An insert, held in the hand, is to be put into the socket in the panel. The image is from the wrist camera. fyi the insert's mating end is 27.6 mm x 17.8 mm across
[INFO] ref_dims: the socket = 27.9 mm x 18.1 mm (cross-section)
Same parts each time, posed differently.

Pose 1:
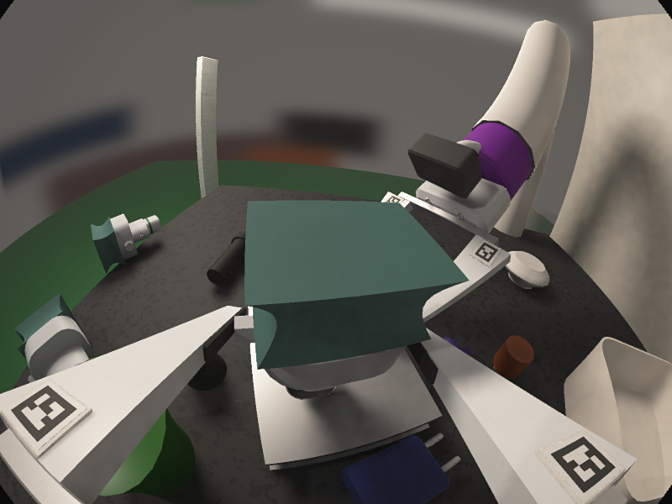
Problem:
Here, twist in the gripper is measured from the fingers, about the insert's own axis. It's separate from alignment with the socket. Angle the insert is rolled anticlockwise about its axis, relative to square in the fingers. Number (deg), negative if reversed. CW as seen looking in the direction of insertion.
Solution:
+18
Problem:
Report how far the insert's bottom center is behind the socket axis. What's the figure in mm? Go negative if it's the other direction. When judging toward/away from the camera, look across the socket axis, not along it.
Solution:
-0.3
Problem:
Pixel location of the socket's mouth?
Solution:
[311, 382]

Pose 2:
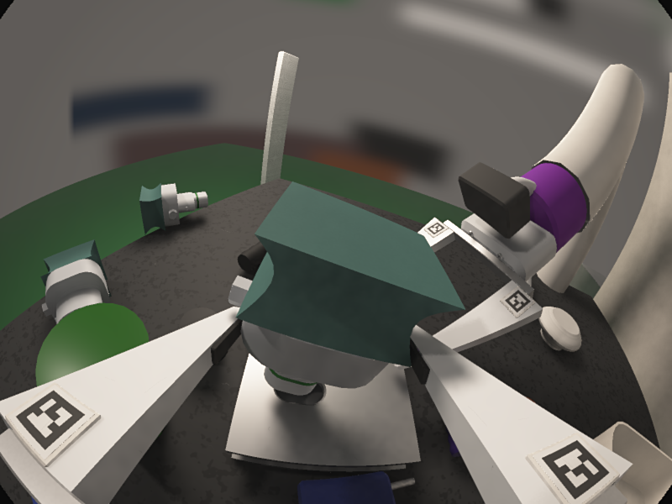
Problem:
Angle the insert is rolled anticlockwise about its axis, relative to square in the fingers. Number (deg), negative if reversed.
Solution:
0
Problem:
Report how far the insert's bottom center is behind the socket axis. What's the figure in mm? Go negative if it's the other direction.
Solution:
-0.4
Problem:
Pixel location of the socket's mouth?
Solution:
[299, 388]

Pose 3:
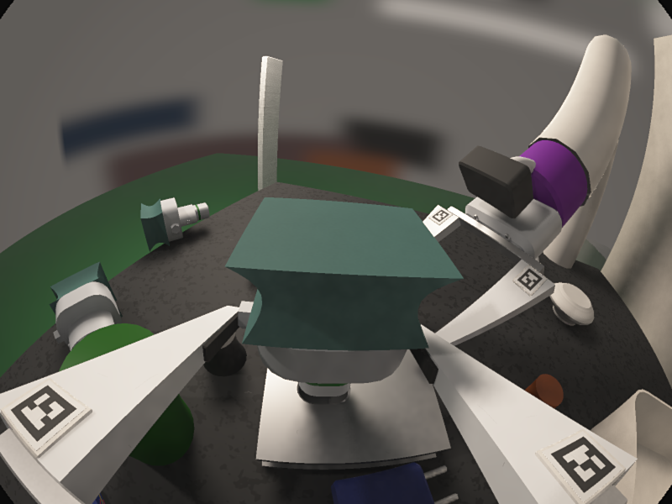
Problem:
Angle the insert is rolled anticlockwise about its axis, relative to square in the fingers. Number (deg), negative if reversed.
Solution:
+4
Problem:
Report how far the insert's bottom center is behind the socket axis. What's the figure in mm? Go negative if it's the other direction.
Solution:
0.0
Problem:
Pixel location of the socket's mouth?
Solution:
[323, 388]
